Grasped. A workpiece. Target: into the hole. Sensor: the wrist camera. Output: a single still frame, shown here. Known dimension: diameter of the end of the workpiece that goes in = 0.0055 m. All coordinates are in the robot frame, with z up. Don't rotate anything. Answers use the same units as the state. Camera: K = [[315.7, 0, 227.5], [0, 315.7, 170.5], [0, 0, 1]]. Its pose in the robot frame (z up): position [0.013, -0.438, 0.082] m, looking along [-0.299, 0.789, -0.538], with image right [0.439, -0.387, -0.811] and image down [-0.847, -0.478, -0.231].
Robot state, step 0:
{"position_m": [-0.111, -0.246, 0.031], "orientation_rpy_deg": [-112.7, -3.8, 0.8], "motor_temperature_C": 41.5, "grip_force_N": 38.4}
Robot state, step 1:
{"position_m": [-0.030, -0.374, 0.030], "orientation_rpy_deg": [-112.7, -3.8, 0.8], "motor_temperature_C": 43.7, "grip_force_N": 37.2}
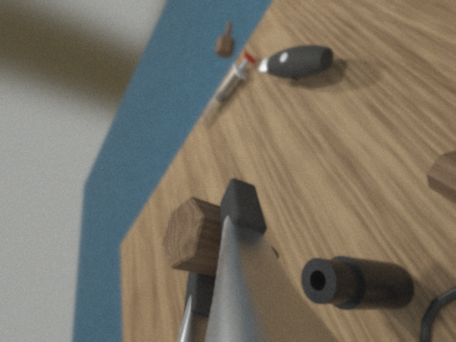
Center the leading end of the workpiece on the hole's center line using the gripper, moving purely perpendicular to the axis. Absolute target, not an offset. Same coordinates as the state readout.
[-0.038, -0.374, 0.030]
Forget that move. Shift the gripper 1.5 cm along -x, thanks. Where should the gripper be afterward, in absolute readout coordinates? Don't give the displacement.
[-0.045, -0.374, 0.030]
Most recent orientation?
[-112.7, -3.8, 0.8]
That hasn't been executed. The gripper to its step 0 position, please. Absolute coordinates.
[-0.111, -0.246, 0.031]
